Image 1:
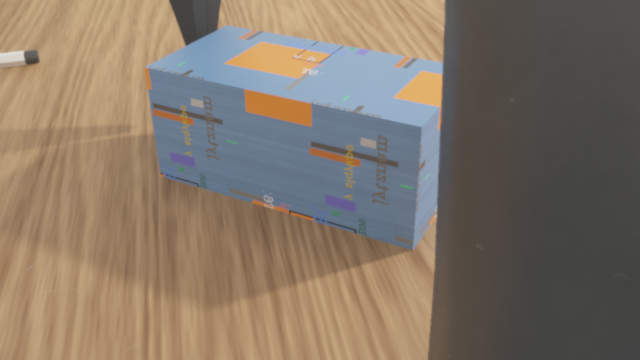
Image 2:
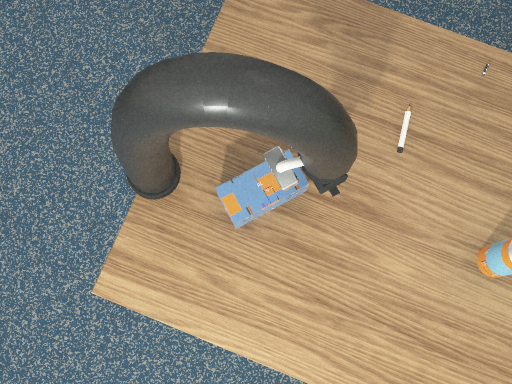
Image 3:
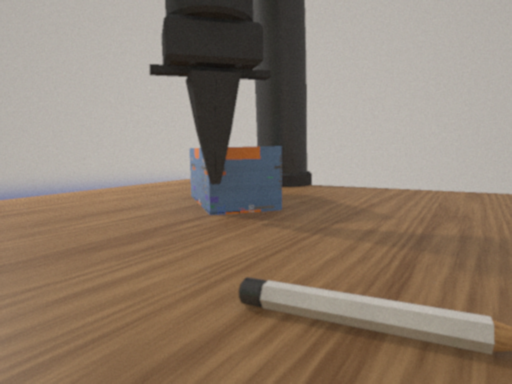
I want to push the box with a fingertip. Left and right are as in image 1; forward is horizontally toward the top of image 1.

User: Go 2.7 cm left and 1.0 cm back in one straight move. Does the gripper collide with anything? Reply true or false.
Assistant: false
